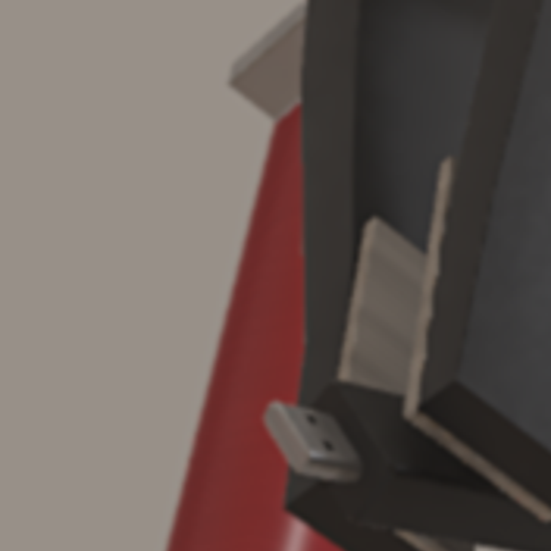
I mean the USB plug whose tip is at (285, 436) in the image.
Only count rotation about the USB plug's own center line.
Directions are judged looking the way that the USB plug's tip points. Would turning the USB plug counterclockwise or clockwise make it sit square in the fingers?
Counterclockwise
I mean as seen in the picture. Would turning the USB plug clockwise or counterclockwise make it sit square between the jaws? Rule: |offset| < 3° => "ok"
Clockwise
